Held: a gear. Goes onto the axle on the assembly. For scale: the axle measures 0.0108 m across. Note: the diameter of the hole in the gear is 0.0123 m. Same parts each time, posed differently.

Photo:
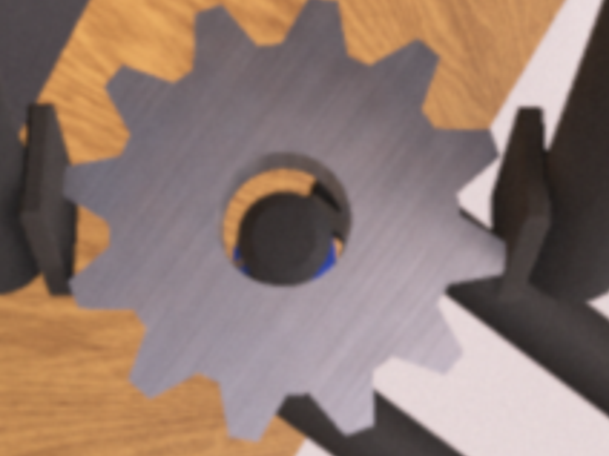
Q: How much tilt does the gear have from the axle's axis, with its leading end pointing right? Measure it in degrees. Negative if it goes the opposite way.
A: 0
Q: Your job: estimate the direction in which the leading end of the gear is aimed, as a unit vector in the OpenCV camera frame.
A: [0.03, -0.02, 1.00]

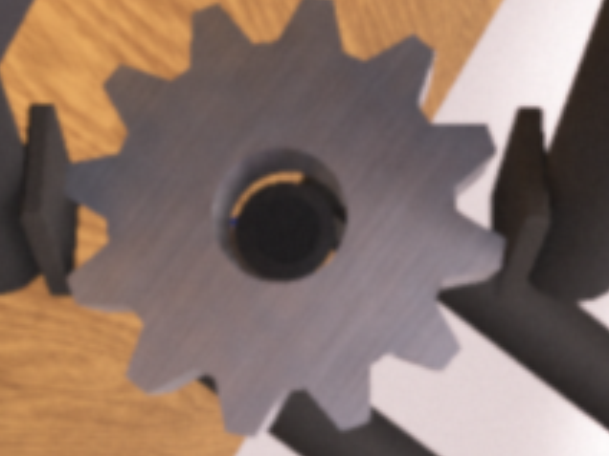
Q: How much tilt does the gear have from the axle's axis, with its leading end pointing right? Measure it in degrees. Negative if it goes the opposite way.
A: 7
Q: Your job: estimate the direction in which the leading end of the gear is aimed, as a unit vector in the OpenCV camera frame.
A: [0.09, 0.02, 1.00]

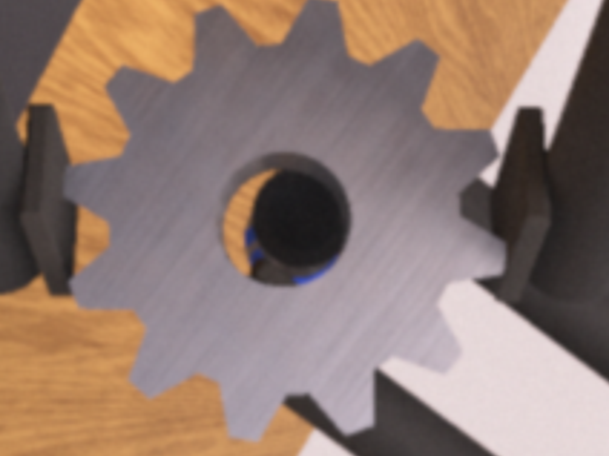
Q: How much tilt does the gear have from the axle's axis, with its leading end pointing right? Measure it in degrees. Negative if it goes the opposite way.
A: 0
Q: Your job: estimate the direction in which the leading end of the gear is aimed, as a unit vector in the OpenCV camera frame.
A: [0.03, -0.02, 1.00]

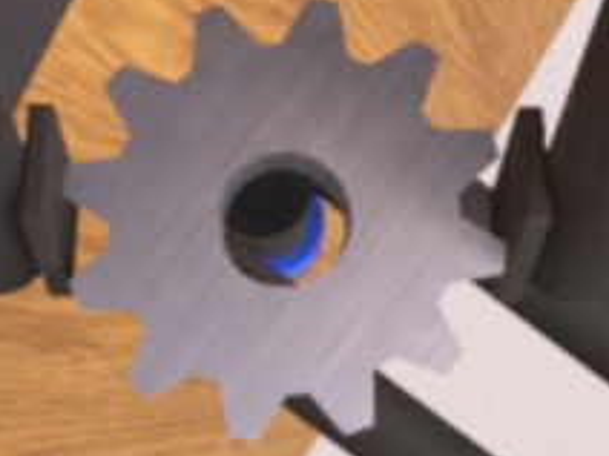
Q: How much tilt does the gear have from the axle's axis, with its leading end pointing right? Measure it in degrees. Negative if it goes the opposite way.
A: 0
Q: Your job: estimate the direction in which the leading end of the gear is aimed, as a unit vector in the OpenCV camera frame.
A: [0.03, -0.02, 1.00]

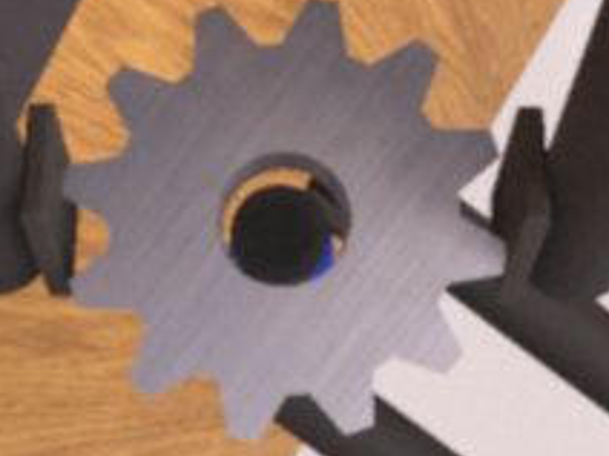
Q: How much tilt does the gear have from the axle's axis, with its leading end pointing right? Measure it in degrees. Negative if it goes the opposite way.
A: 0
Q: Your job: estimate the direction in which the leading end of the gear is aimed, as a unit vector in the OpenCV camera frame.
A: [0.03, -0.02, 1.00]

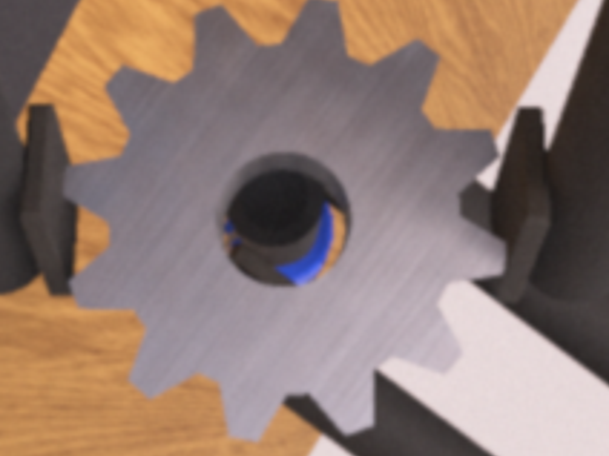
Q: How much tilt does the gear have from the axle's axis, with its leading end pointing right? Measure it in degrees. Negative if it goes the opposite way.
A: 0
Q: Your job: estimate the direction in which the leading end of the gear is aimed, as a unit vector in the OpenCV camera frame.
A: [0.03, -0.02, 1.00]

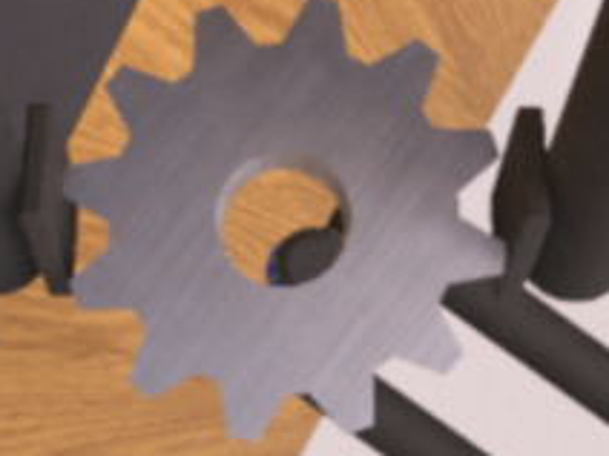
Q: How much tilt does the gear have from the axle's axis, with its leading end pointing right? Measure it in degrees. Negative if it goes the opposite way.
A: 0
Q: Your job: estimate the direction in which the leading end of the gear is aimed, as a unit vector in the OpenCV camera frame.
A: [0.03, -0.02, 1.00]

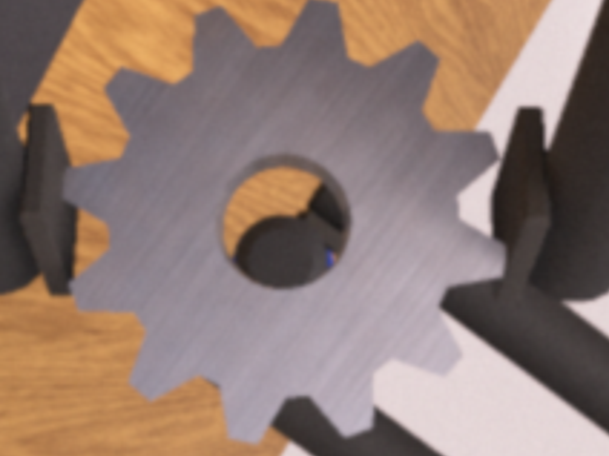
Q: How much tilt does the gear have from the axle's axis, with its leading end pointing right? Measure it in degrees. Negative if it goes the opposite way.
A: 0
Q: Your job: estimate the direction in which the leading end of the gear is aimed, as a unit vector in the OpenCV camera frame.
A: [0.03, -0.04, 1.00]
